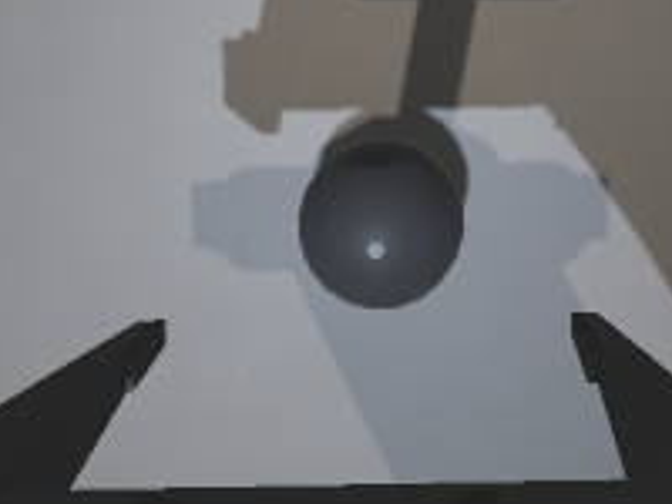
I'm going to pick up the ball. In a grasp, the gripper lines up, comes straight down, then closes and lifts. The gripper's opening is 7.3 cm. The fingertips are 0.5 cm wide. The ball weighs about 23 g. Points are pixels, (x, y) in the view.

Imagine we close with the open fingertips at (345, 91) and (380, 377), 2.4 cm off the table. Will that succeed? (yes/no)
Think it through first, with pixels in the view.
Way in: clear.
The fingers overlap it by 1.8 cm from their tips.
Width at the pads: 3.9 cm
Once gripped, the pads press on it about 15° from head-on.
Weight: about 23 g
Center of mass: (381, 221), 0.5 cm horizontally from the middle of where it's gripped
The pads can hold that.
Answer: yes
